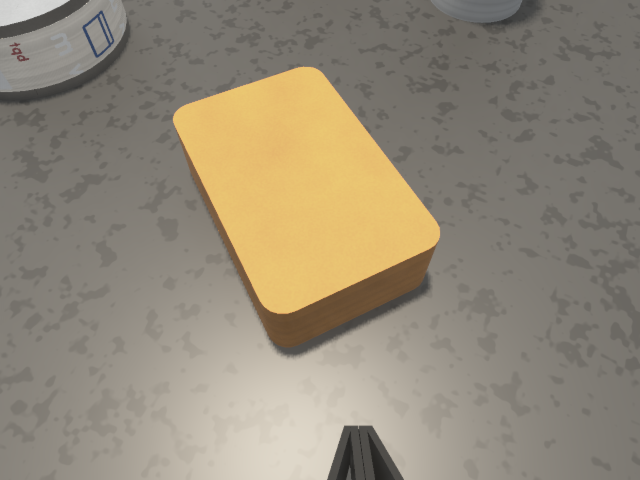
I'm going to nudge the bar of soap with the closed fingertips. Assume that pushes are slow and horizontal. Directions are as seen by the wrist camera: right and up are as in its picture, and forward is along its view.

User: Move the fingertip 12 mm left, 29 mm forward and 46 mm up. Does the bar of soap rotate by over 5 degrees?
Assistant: No

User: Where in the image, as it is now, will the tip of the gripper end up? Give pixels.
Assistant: [313, 254]

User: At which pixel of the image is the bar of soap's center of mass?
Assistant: [297, 194]

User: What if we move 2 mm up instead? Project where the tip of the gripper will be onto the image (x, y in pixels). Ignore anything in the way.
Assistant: [357, 435]
